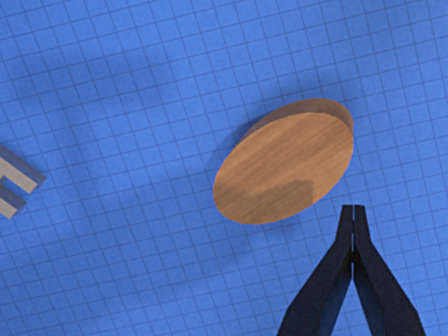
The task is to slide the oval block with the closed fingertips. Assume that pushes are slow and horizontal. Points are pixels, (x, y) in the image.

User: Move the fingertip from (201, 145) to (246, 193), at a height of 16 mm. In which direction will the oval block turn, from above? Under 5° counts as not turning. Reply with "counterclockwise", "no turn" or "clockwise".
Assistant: counterclockwise
